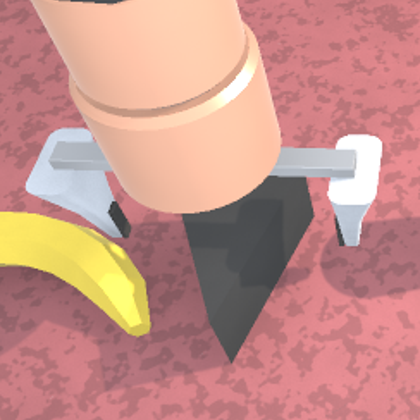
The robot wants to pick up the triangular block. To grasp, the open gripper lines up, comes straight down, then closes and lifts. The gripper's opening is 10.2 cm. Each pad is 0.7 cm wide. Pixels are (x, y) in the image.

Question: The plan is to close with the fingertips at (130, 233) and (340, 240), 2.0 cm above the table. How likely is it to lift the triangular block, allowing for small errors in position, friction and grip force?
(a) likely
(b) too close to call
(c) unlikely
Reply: a
